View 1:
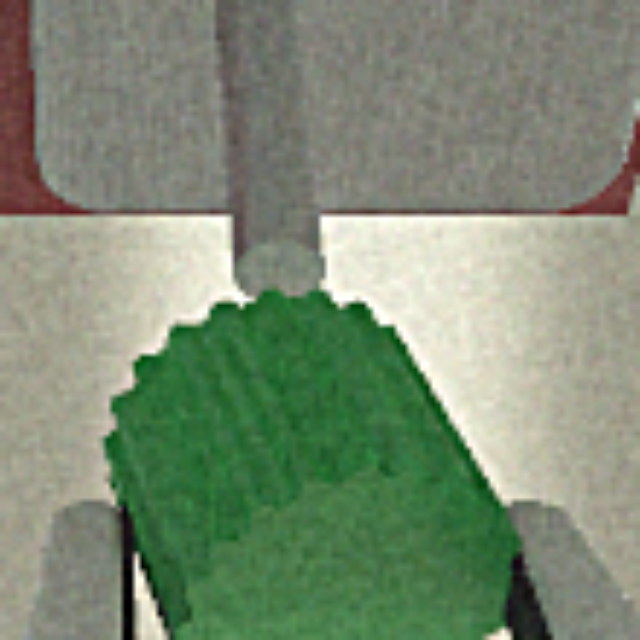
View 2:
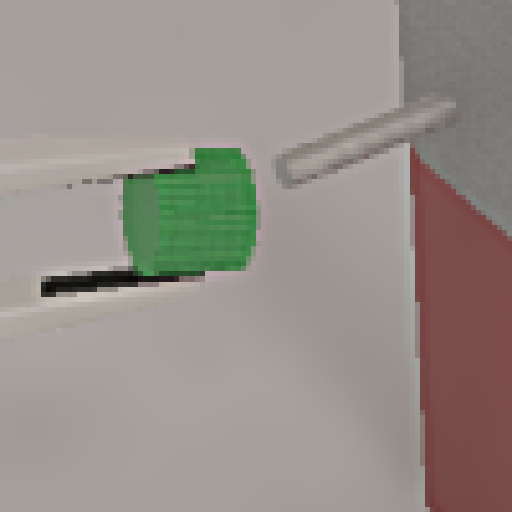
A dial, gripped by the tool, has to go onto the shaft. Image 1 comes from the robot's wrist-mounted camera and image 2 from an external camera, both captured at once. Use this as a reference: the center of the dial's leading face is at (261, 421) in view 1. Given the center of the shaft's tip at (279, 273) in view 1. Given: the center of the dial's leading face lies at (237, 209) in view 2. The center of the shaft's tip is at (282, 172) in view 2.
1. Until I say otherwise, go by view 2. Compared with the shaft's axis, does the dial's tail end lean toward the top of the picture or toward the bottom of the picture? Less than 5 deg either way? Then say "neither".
Up

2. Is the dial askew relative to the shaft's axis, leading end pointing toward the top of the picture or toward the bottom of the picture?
Down
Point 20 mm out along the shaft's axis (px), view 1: (297, 478)
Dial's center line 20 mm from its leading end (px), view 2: (142, 213)
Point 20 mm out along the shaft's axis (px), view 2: (196, 207)
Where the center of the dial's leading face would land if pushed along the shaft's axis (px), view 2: (291, 187)
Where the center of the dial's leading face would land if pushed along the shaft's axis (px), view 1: (251, 299)

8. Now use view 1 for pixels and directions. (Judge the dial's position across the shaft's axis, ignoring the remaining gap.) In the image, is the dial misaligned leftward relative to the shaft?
Yes

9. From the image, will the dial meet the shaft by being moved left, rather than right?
No
